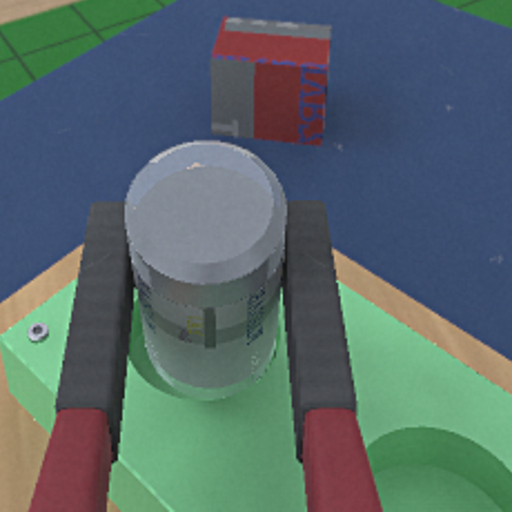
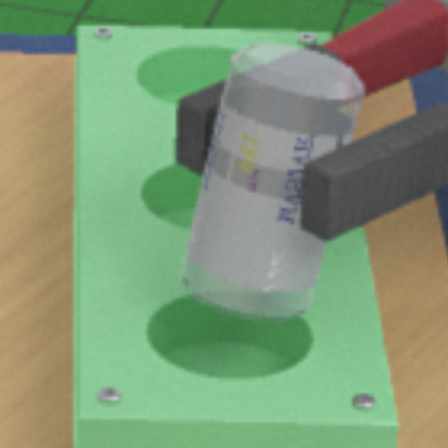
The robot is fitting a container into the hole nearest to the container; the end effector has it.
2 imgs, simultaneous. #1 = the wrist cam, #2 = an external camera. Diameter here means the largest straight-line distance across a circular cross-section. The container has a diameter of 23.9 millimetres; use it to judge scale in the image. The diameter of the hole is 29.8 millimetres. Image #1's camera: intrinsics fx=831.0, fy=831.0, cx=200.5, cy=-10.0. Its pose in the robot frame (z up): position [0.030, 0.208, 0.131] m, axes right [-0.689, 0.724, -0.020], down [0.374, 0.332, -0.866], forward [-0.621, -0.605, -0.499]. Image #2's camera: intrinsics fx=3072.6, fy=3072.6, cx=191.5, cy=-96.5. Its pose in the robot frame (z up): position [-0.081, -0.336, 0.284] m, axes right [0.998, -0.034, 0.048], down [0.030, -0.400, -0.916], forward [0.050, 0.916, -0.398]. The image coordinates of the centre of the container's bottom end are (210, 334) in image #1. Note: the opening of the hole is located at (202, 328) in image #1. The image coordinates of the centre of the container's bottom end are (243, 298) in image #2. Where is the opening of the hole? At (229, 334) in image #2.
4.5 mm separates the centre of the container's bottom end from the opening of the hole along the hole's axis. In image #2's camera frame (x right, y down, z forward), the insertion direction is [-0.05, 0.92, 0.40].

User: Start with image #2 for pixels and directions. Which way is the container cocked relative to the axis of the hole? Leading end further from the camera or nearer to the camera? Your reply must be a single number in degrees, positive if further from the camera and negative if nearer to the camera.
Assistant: -10.1
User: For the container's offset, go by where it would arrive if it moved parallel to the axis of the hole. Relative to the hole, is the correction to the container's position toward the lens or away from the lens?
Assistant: Toward the lens
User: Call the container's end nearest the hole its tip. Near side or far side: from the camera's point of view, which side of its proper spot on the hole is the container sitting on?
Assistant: Far side
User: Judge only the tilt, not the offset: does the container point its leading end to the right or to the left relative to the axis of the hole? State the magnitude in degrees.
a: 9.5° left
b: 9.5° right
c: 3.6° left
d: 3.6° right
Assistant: a
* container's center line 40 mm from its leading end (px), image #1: (205, 218)
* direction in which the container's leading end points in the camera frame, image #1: [0.03, 0.72, 0.69]
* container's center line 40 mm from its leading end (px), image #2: (293, 90)
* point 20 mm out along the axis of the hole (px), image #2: (235, 236)
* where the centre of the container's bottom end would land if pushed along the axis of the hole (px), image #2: (241, 320)
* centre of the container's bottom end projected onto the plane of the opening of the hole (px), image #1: (211, 351)
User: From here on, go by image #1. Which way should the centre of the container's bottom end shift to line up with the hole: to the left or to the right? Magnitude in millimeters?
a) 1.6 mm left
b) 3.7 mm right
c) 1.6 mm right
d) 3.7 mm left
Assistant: a
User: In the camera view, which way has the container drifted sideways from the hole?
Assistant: To the right
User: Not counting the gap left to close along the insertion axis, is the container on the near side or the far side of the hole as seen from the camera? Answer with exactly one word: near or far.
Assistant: near
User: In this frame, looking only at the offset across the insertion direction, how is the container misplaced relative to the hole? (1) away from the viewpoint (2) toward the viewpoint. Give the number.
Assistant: 2
